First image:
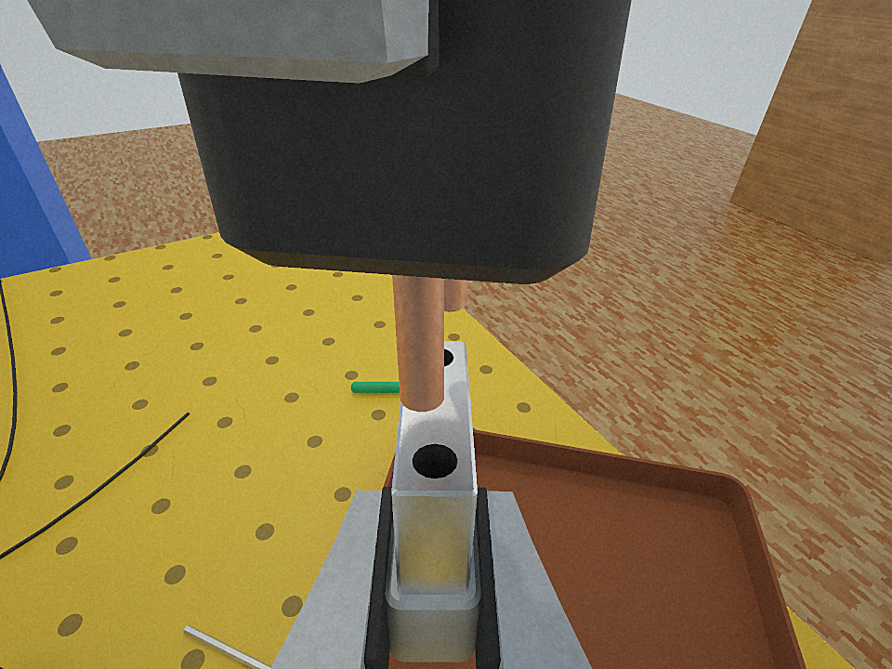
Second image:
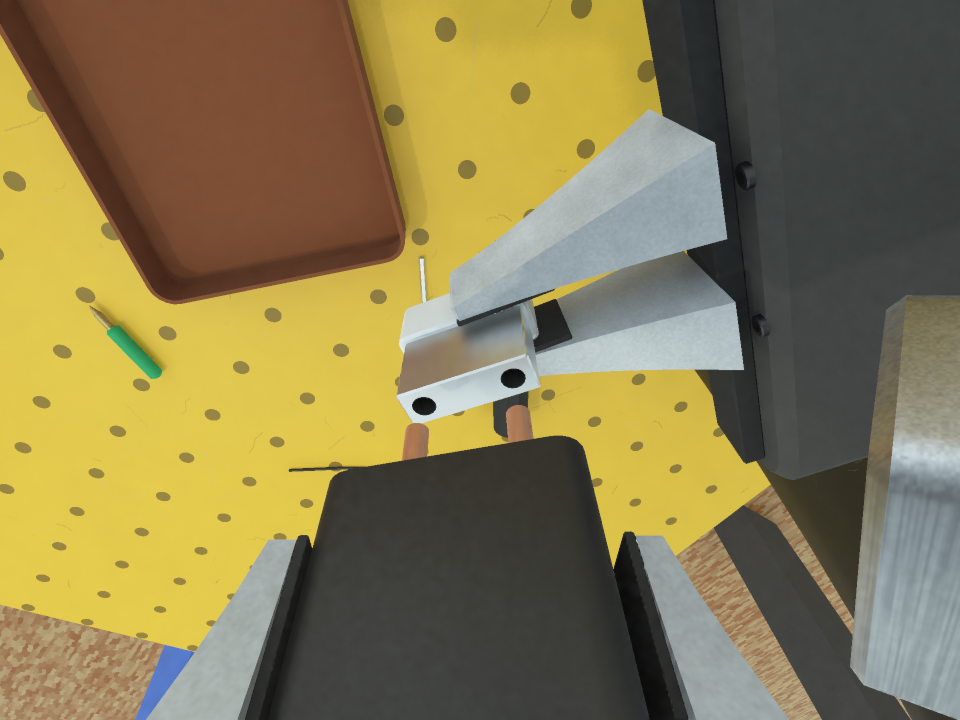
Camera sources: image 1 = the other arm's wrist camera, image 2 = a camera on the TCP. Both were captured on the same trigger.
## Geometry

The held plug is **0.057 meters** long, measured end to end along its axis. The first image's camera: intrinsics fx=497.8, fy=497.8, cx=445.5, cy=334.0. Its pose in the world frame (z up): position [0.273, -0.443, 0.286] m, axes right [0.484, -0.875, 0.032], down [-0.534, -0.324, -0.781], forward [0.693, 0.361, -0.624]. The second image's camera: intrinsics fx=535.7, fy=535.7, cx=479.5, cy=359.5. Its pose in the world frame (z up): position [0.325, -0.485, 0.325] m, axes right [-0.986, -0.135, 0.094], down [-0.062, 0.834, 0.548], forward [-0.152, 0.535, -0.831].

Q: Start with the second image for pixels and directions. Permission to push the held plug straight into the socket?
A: No. Twist the held plug 9° counterclockwise, as seen from its tail end. Then guide it straight in.

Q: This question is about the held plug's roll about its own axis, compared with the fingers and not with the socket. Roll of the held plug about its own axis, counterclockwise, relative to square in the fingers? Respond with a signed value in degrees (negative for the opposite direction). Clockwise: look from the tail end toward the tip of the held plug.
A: 13

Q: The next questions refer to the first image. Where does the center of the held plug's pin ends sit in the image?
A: (438, 346)

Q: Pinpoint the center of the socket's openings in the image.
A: (435, 402)

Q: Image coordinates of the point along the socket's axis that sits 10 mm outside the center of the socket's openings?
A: (436, 335)

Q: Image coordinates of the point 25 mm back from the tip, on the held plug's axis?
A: (436, 111)

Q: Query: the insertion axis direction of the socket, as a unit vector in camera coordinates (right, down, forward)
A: [-0.02, 0.84, 0.55]

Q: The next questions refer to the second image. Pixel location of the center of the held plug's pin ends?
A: (467, 420)

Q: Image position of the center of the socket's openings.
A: (467, 392)

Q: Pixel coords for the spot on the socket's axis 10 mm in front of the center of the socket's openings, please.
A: (467, 427)

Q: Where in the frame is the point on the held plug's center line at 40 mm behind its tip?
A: (467, 641)

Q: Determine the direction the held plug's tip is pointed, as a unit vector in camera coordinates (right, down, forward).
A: [-0.02, -0.60, 0.80]

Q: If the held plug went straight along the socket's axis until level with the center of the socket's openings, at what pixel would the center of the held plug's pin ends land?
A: (467, 391)

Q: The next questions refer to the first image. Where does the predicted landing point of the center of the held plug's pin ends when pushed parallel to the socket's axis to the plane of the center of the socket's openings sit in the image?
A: (437, 402)
